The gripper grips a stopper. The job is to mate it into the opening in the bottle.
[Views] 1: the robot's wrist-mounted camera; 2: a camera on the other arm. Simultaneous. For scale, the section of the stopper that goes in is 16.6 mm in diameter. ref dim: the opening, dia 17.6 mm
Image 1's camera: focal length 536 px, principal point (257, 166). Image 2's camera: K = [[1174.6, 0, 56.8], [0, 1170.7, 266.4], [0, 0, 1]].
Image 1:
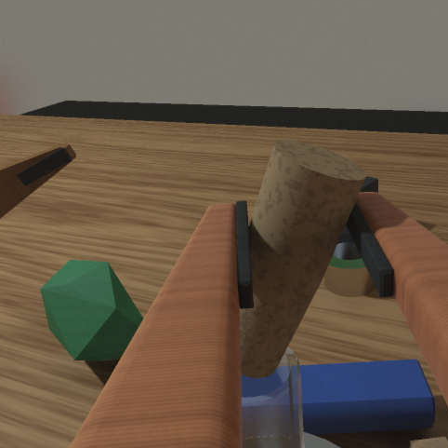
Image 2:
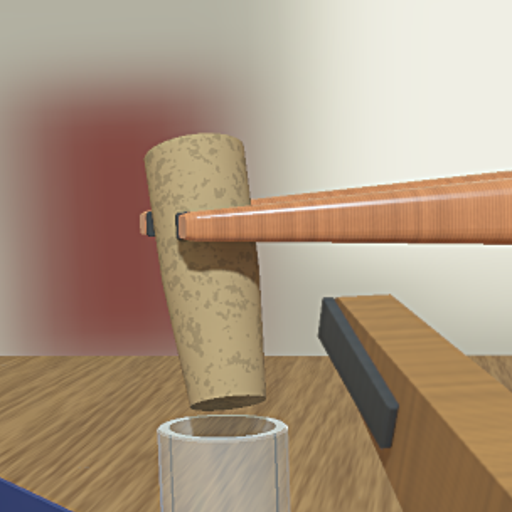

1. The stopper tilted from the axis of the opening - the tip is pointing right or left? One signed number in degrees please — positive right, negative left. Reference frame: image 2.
6
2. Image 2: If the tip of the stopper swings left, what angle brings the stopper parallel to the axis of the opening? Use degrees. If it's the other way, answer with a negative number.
6
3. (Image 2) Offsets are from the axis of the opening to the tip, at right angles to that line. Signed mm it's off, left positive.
-1 mm
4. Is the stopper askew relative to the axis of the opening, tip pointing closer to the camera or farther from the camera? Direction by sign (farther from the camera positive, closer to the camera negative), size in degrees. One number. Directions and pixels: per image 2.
-21
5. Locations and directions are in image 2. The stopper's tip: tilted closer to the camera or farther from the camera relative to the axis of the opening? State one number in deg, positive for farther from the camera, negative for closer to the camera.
-21
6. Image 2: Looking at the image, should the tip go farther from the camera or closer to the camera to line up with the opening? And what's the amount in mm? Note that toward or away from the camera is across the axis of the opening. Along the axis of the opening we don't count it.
0 mm
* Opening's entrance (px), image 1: (249, 367)
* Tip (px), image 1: (248, 355)
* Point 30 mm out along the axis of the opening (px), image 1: (238, 239)
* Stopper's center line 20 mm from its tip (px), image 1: (278, 274)
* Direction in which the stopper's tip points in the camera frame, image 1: [-0.30, 0.91, 0.30]
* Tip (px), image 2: (228, 403)
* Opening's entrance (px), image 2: (222, 426)
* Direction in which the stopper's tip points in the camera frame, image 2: [0.09, 0.95, -0.30]
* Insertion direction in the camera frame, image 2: [0.05, 1.00, 0.06]
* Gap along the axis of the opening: 4 mm
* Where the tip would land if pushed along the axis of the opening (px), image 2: (228, 425)
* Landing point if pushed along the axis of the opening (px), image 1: (249, 370)
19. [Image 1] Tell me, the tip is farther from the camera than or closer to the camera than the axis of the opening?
Closer
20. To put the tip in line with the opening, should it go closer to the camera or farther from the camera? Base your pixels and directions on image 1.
Farther
